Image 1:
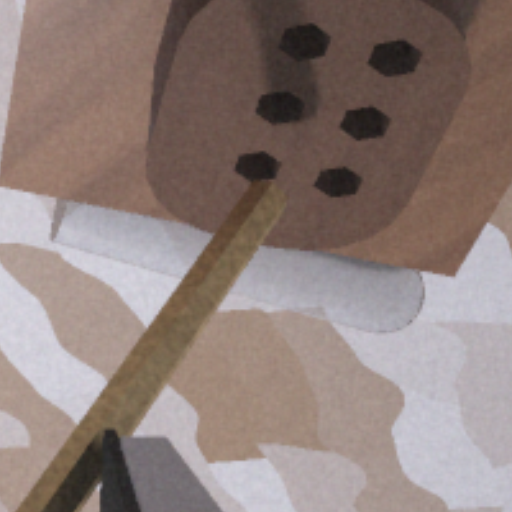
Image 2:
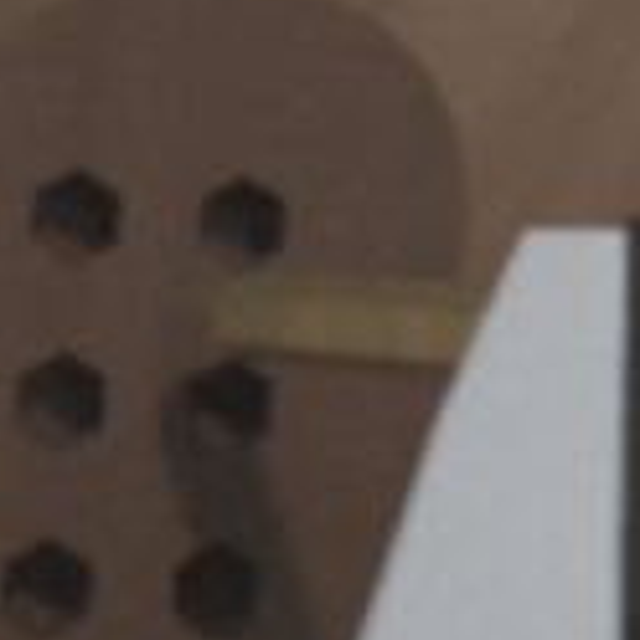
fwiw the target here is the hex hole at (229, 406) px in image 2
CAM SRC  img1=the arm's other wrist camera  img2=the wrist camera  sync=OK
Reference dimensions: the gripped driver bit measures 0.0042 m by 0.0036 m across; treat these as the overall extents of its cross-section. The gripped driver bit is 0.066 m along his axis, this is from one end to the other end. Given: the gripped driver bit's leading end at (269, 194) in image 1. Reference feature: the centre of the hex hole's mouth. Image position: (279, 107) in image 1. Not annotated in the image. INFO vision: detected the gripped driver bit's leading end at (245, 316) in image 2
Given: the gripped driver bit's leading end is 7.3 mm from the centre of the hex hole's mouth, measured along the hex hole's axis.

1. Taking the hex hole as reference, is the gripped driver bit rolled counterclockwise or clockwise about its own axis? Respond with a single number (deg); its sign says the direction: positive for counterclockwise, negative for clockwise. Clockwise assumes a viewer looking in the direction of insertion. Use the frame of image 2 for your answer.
3
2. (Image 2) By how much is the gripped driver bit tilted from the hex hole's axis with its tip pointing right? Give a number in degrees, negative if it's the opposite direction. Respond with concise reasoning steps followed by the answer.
Tip at (245, 316)
10 mm back along its center line: (353, 324)
If it were straight, that would be at (259, 329)
The difference has a component of 95.9 px right
At about 22.37 px/mm, that's 95.9 / 22.37 = 4.3 mm
Its back end leans asin(4.3 / 10) = 25° that way, so its tip points left
Answer: -25
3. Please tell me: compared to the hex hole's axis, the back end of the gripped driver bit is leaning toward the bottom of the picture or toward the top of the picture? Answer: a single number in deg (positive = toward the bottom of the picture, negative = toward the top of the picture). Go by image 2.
-1
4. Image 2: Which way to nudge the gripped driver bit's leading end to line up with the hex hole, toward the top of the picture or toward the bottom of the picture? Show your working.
Tip at (245, 316), hex hole at (229, 406)
Gap along the axis ≈ 7.3 mm
Pushed straight in, it lands at (235, 308)
Its miss has a component of 98.6 px toward the top of the picture
Scale that way ≈ 20.51 px/mm
Offset = 98.6 / 20.51 = 4.8 mm
Answer: Down
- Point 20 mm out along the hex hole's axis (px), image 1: (284, 268)
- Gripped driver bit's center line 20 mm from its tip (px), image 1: (171, 334)
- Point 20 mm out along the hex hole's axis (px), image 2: (257, 446)
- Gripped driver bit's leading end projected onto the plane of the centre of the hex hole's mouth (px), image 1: (268, 140)
